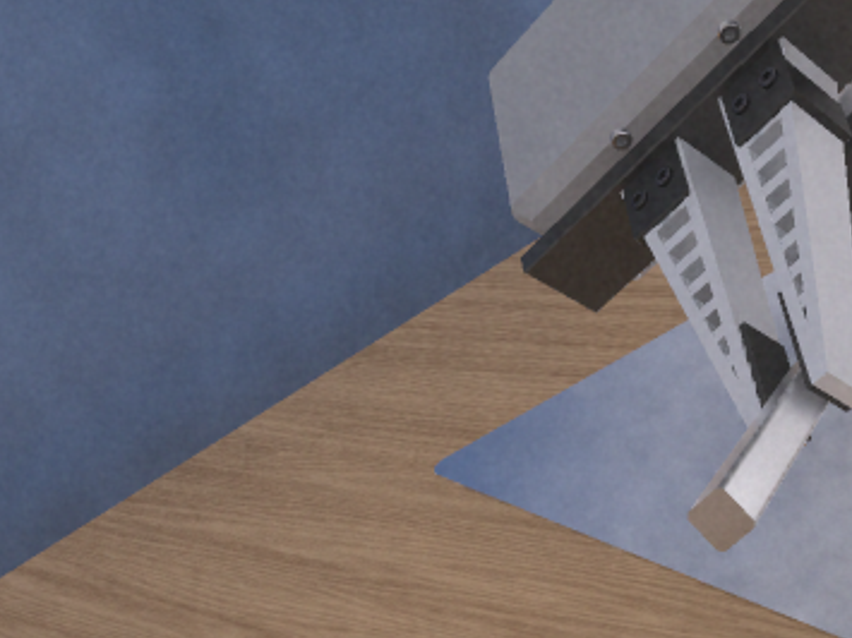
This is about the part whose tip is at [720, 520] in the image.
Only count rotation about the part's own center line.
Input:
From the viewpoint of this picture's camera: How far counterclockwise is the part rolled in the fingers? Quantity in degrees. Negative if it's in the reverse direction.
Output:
3
